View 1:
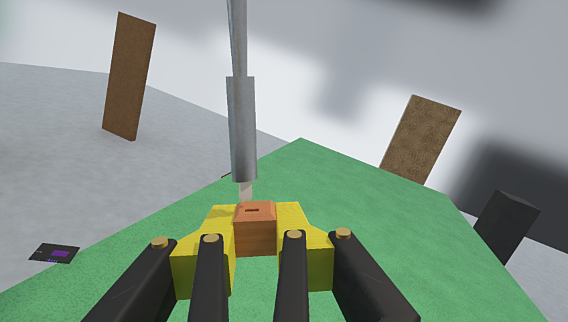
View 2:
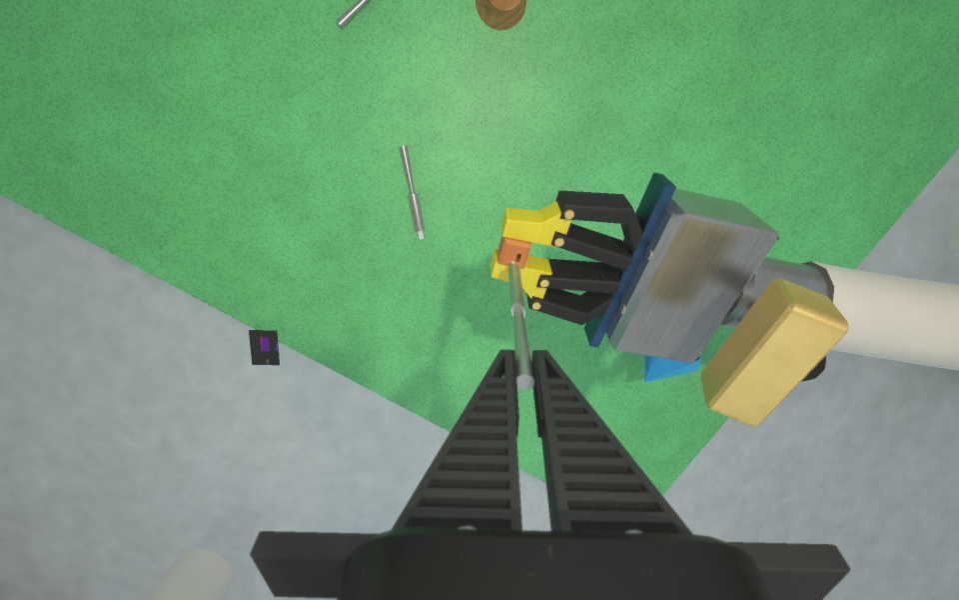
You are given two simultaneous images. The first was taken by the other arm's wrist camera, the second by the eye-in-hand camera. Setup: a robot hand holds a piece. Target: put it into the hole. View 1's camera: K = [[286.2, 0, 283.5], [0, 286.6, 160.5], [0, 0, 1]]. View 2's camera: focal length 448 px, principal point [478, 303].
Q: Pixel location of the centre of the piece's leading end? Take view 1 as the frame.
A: [245, 200]

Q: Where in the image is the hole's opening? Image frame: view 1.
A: [251, 209]

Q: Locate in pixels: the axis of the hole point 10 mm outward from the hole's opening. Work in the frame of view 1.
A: [250, 183]

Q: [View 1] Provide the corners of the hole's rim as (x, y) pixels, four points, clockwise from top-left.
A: [244, 208], [258, 208], [258, 210], [244, 211]

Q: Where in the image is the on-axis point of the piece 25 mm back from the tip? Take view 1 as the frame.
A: [242, 132]

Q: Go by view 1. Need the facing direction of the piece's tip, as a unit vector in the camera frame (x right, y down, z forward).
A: [0.00, 0.95, 0.30]

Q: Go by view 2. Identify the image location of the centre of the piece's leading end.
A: [513, 263]

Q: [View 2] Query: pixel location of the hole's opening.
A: [518, 258]

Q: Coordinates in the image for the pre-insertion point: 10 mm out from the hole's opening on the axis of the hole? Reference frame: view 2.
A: [519, 268]

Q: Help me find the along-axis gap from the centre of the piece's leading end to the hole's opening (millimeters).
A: 2.8

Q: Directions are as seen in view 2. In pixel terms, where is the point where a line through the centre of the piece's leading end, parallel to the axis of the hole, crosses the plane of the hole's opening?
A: [513, 260]

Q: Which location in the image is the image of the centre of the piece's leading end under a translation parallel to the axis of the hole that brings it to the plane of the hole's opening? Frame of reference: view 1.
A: [246, 207]

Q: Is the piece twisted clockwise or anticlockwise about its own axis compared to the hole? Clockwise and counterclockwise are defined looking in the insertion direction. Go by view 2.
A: Anticlockwise

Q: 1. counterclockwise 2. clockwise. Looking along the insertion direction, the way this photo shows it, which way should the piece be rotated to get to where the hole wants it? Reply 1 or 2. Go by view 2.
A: 2

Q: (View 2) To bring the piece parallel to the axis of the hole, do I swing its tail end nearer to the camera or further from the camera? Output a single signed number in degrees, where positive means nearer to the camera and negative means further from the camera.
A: -1

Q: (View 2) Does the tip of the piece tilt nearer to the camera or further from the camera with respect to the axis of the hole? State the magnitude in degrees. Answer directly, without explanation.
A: 1 degree further

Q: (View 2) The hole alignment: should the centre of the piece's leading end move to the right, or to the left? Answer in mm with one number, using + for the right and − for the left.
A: 2.6

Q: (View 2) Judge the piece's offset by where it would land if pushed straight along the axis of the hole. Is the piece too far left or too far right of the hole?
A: left

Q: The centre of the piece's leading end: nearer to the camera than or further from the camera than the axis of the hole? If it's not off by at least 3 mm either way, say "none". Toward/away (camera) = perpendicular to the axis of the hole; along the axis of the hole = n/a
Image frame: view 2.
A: none

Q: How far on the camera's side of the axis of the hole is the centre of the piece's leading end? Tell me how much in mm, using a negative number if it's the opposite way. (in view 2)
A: -1.2

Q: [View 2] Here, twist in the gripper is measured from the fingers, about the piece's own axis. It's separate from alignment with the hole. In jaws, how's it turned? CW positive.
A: -17°

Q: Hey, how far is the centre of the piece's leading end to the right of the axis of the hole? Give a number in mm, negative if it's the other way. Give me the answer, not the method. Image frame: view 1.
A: -1.8
